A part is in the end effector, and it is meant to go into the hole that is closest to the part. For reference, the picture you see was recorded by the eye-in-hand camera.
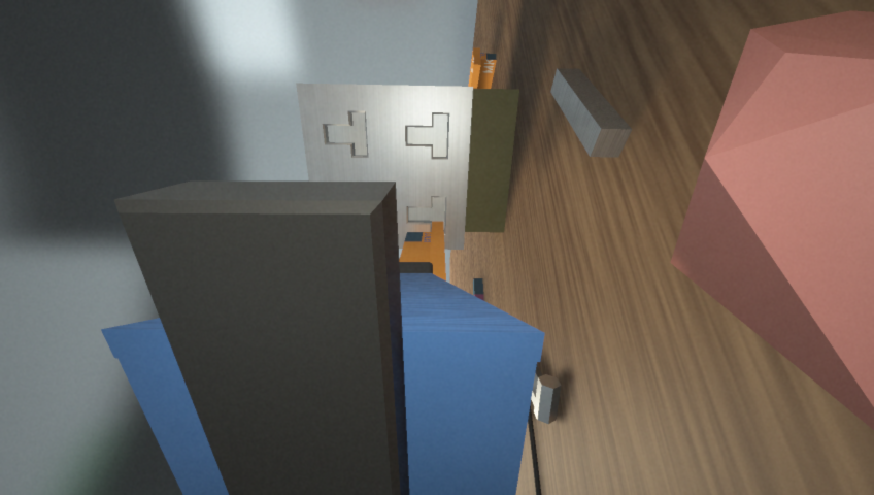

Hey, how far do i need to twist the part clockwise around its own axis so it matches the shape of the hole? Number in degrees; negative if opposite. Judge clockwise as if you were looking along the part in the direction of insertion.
1

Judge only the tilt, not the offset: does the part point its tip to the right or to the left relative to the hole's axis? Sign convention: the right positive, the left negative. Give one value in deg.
0

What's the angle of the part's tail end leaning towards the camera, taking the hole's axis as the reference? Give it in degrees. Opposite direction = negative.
0

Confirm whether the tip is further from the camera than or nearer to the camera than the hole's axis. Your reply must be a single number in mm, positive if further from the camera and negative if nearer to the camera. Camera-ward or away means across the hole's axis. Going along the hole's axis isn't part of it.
10

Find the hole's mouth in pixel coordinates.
x=426, y=215

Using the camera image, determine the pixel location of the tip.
x=425, y=238

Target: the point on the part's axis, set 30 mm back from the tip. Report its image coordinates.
x=422, y=261

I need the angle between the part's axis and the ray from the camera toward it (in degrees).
20 deg

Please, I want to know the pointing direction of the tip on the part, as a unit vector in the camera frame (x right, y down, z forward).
[0.01, -0.39, 0.92]

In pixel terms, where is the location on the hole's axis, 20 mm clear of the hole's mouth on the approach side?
x=424, y=227

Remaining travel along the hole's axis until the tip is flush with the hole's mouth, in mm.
9 mm

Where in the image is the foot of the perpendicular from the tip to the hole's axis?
x=425, y=220

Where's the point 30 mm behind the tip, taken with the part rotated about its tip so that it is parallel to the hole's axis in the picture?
x=422, y=261

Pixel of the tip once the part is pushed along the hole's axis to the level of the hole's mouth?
x=425, y=232
